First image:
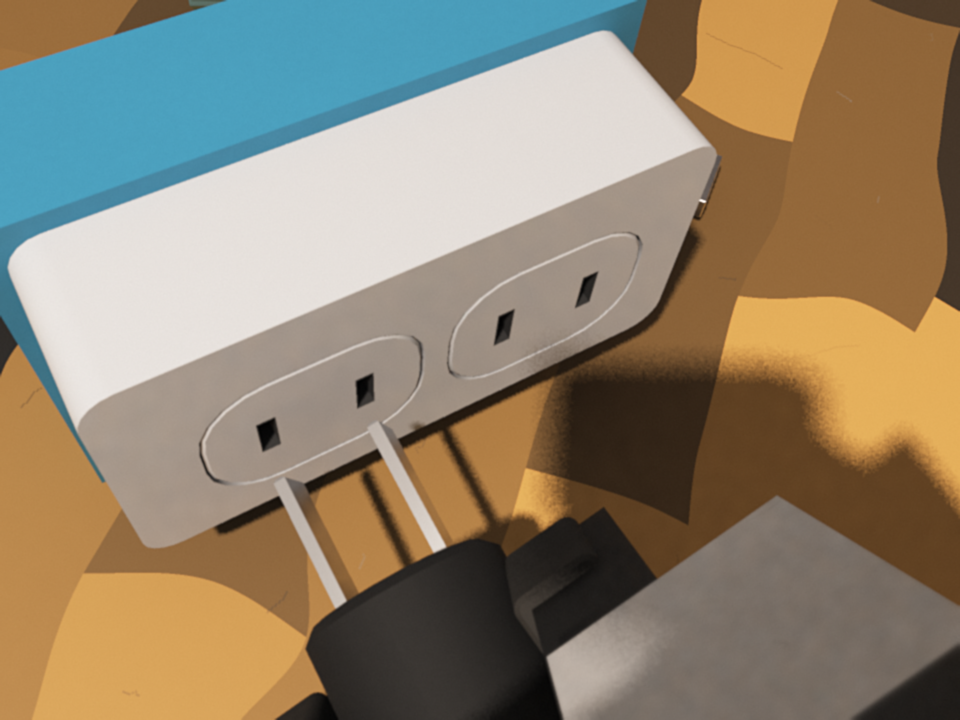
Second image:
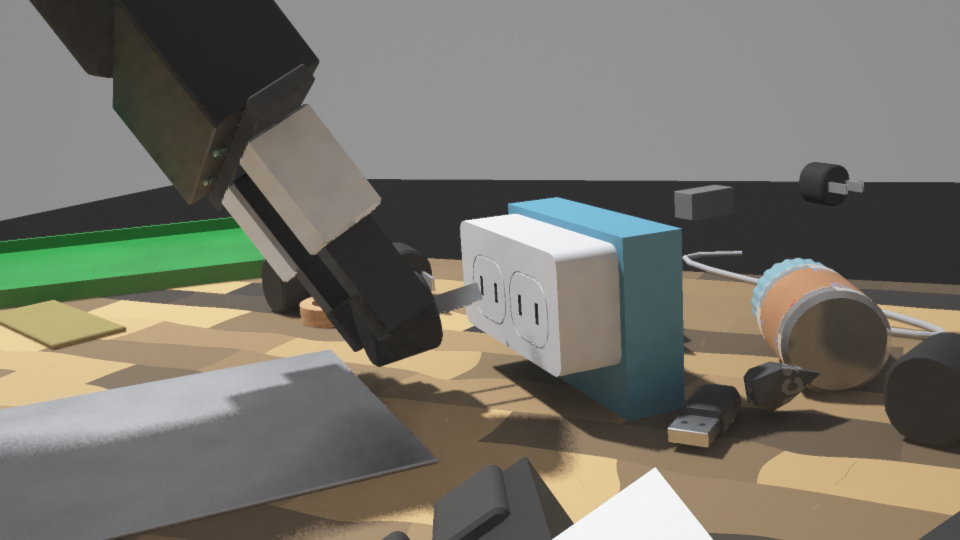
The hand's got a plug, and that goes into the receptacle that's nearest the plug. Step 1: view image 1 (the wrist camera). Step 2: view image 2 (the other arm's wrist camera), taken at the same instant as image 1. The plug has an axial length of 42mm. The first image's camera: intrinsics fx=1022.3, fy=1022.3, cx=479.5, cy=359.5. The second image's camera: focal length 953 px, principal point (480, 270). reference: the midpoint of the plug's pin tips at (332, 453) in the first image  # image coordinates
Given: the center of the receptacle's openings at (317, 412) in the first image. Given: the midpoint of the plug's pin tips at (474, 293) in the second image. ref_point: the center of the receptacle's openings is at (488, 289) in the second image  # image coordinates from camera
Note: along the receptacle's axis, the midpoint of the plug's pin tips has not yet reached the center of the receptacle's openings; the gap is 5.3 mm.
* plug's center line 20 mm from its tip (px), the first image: (411, 604)
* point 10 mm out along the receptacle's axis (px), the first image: (355, 480)
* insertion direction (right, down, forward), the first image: [-0.50, -0.76, 0.41]
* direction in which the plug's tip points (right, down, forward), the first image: [-0.48, -0.83, 0.28]
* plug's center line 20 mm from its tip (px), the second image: (422, 310)
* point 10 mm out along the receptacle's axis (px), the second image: (462, 293)
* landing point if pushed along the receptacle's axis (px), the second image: (488, 291)
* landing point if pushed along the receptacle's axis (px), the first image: (313, 417)
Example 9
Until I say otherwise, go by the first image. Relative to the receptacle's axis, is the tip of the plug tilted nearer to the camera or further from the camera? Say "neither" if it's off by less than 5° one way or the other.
nearer
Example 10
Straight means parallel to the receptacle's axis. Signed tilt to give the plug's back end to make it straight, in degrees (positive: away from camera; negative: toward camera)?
-8°
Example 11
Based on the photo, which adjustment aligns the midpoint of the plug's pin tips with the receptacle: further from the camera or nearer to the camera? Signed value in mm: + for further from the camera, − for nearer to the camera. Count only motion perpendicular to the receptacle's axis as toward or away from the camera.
-0.7
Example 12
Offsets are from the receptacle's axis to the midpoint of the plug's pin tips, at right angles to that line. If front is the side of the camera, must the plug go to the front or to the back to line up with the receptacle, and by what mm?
To the front, 0.7 mm.
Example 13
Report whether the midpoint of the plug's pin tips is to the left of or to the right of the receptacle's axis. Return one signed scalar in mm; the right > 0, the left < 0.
-0.7
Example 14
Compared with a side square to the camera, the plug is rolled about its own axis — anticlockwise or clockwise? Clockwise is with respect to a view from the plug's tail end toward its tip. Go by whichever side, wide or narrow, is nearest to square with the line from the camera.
anticlockwise
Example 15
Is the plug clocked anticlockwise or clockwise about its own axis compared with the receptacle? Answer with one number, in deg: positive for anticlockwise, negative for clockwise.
+21
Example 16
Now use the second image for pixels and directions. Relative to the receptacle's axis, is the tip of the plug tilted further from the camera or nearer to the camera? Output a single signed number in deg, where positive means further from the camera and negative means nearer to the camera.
-2
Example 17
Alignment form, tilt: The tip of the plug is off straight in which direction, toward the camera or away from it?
The tip is off straight by 2° toward the camera.
